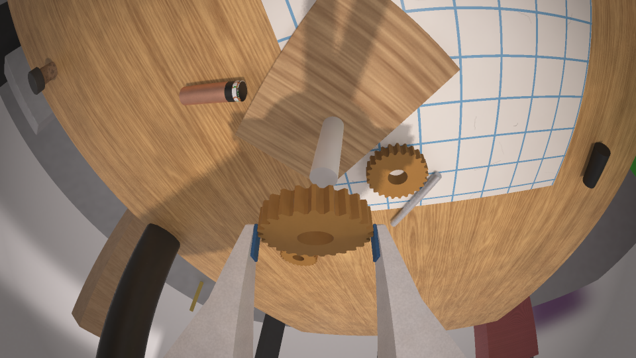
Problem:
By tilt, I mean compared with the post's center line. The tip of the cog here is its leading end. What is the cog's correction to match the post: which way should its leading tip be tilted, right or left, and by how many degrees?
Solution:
Right, 9 degrees

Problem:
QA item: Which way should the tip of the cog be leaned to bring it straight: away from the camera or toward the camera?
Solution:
The tip should be leaned 8° away from the camera.

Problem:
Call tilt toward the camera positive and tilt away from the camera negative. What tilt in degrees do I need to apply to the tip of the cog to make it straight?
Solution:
-8°

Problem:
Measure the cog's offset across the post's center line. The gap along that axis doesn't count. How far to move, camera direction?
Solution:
3.0 mm toward the camera.
